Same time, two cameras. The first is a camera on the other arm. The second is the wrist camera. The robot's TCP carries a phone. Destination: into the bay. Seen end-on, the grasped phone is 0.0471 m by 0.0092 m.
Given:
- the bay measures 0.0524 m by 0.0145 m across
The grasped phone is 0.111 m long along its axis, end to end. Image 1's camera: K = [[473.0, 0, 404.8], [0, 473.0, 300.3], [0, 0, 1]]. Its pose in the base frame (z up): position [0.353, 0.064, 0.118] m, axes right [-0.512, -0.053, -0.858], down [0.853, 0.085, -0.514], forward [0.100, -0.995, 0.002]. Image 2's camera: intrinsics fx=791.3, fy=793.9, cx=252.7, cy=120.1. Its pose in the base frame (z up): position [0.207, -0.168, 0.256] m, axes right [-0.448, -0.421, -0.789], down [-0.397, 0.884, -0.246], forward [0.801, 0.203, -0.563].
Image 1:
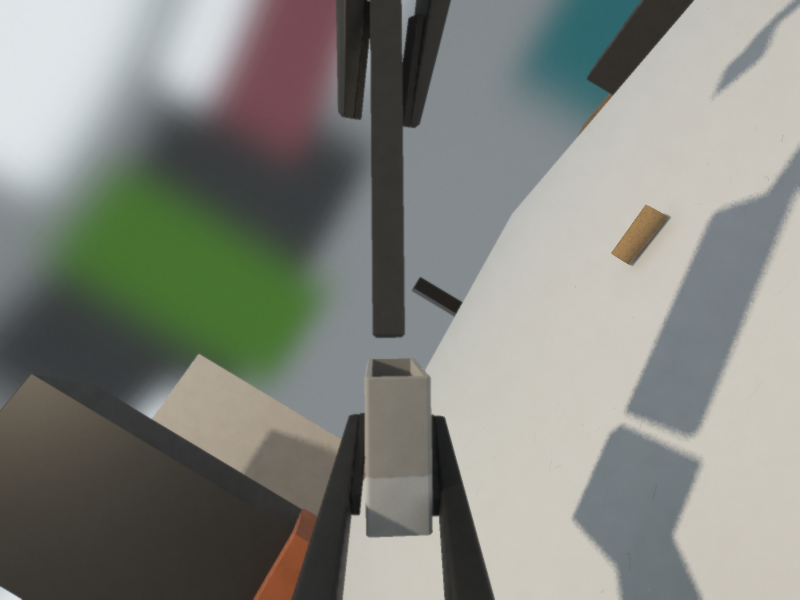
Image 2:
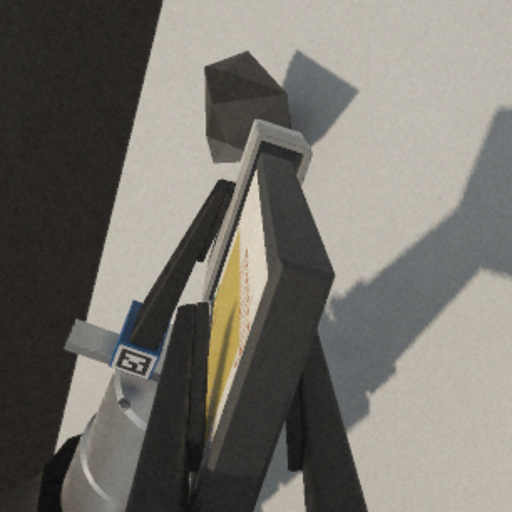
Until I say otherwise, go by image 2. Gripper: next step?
Move the phone 2 mm to the right. Then slide it straight in.
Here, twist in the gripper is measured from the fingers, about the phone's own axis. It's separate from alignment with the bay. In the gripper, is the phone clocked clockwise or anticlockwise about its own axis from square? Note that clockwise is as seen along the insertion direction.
clockwise
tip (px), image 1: (386, 334)
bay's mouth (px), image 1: (394, 366)
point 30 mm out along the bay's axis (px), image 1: (393, 275)
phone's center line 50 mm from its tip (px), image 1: (385, 185)
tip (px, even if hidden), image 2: (250, 231)
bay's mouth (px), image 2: (256, 227)
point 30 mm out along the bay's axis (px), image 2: (258, 254)
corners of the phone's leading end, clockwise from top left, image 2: (263, 155), (286, 163), (238, 306), (215, 299)
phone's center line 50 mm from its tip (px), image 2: (253, 285)
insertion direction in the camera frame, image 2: [-0.01, -0.11, 0.99]
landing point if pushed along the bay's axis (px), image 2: (250, 223)
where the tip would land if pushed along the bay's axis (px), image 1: (387, 366)
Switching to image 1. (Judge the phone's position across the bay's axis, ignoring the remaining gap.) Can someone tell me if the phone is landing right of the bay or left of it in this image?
It's landing left of it.
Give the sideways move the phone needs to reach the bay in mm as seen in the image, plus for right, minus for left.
+2 mm
